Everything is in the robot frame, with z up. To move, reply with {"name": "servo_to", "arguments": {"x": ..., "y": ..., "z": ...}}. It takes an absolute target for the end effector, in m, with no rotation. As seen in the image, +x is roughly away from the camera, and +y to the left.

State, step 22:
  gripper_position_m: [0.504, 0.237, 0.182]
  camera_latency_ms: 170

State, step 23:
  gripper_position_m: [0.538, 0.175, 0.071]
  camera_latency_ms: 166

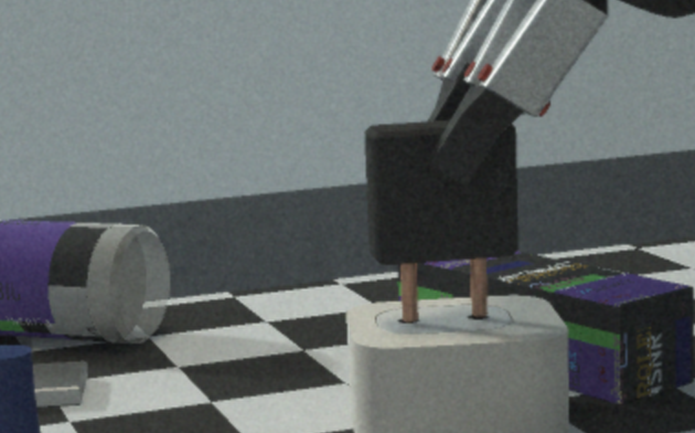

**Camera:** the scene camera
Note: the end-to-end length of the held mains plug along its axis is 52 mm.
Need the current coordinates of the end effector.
[0.538, 0.175, 0.071]
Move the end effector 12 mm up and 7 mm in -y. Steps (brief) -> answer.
Now at [0.538, 0.175, 0.071]
Move by [0.000, -0.007, 0.012]
x: 0.538 + 0.000 = 0.538
y: 0.175 - 0.007 = 0.168
z: 0.071 + 0.012 = 0.083
Answer: {"name": "servo_to", "arguments": {"x": 0.538, "y": 0.168, "z": 0.083}}
